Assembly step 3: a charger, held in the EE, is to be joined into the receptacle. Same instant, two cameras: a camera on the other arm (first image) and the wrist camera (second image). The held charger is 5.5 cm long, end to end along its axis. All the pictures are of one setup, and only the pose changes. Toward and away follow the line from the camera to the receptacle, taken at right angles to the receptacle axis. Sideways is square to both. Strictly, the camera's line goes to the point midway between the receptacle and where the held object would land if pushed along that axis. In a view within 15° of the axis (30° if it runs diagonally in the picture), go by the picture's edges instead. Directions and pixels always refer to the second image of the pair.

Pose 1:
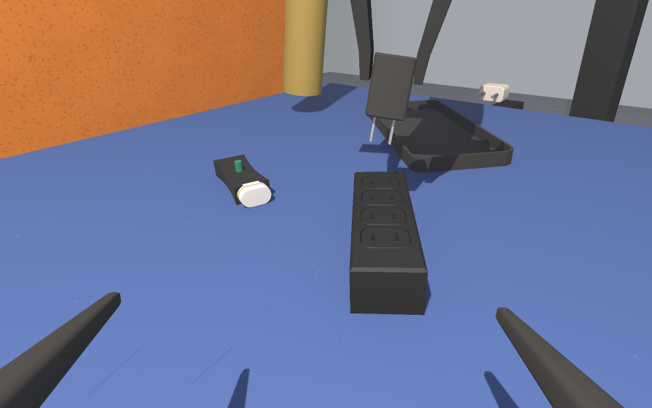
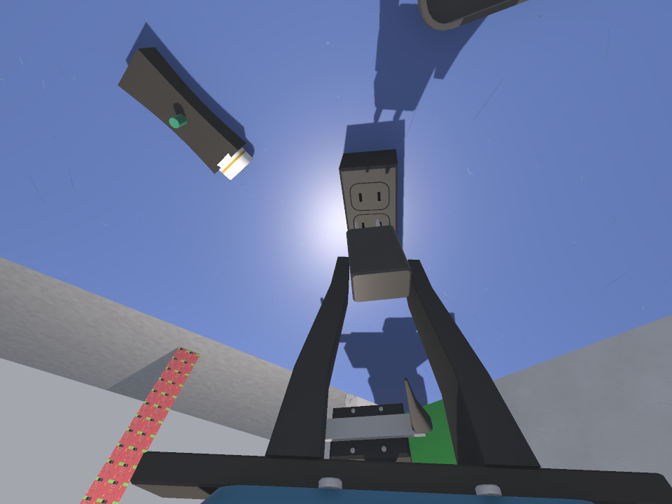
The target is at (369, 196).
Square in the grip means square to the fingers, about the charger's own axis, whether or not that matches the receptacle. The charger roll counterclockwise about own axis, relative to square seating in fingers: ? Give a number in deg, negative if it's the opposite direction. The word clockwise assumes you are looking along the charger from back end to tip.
7.2

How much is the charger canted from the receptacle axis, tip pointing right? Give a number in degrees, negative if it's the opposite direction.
-8.7
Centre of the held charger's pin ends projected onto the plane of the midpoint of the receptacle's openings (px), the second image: (368, 199)

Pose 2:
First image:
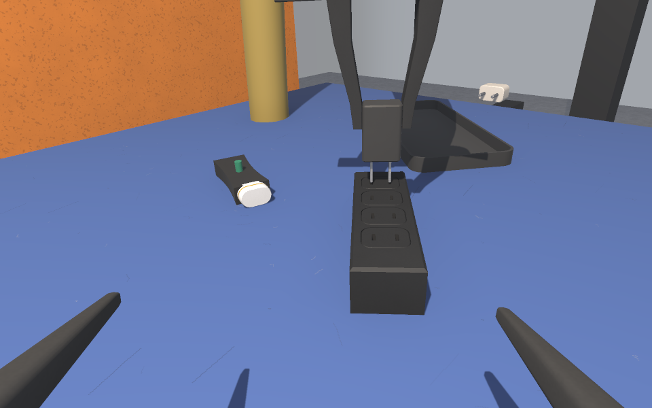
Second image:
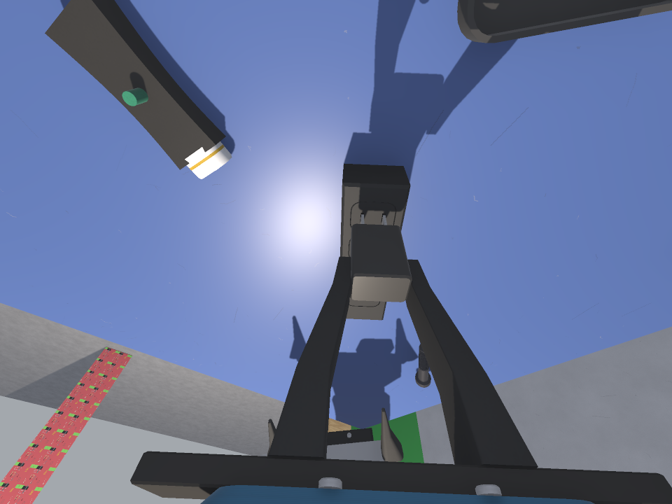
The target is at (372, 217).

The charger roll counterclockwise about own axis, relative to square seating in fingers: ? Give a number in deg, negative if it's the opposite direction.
0.0

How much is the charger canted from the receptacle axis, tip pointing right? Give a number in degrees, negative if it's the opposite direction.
0.0
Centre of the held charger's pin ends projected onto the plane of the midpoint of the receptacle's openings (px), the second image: (372, 217)

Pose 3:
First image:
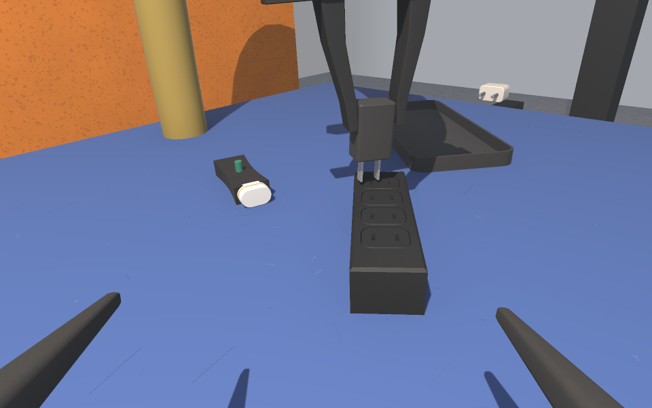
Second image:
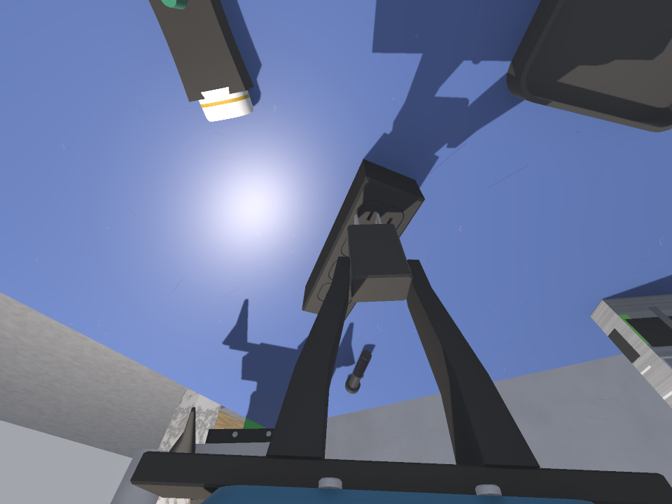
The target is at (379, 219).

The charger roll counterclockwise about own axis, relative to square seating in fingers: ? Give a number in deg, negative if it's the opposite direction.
1.4

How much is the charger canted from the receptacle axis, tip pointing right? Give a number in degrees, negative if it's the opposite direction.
-2.4
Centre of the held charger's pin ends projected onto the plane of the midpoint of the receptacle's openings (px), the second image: (366, 215)

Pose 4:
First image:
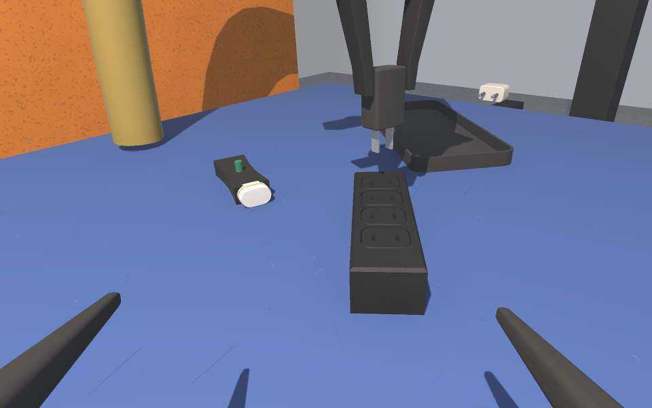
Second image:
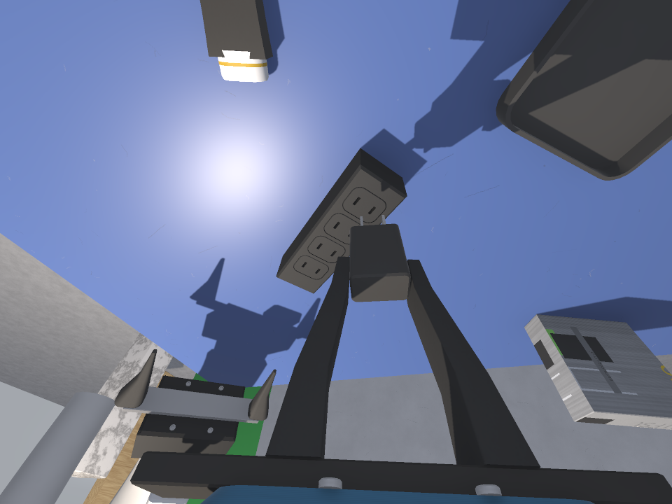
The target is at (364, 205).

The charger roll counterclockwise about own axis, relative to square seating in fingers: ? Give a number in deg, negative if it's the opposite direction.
6.9

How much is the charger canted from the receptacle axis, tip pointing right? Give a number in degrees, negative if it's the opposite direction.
-1.6
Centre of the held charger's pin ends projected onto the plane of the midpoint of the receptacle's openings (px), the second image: (371, 200)

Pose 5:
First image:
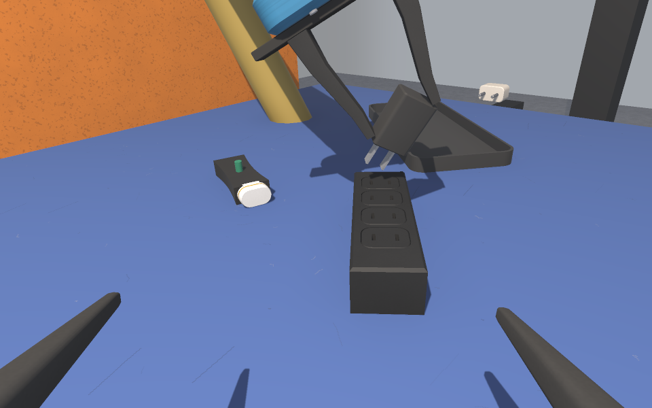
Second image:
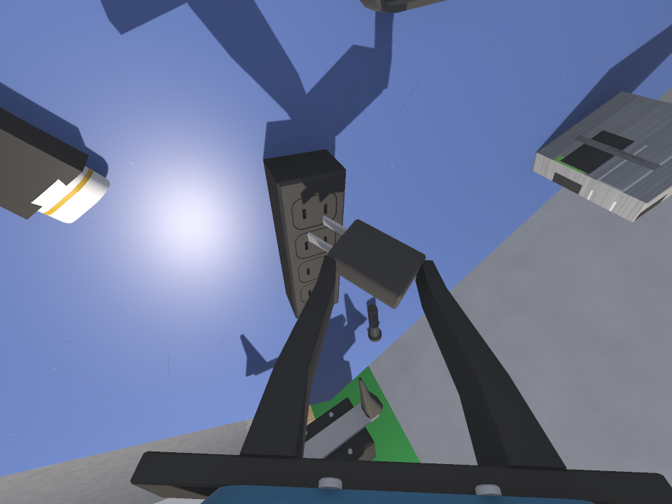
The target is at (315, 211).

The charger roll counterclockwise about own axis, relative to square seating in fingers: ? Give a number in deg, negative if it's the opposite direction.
4.2

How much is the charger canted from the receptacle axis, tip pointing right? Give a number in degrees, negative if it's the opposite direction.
-24.7
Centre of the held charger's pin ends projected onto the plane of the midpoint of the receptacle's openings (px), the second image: (306, 213)

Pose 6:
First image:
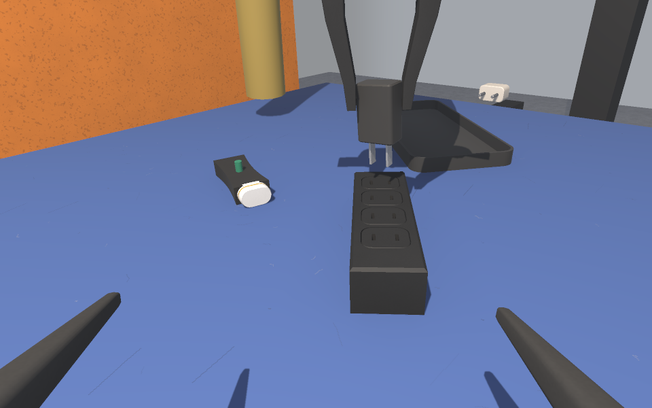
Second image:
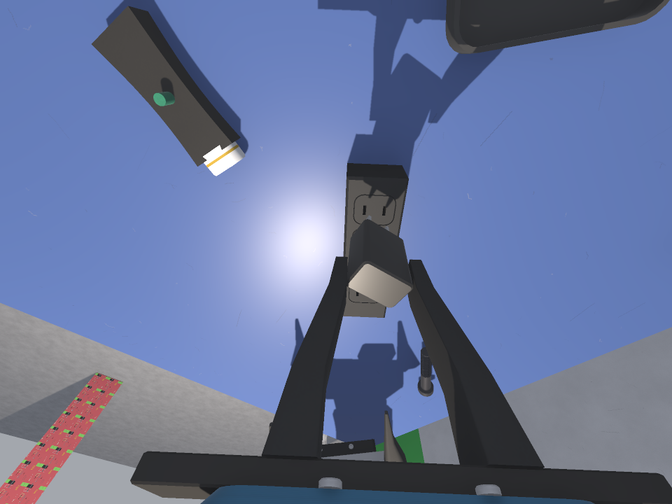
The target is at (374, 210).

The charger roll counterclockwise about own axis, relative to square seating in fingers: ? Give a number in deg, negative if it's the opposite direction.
-29.8

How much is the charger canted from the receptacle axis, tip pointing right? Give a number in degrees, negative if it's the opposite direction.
2.5
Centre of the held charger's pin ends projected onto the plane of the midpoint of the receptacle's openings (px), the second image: (374, 213)
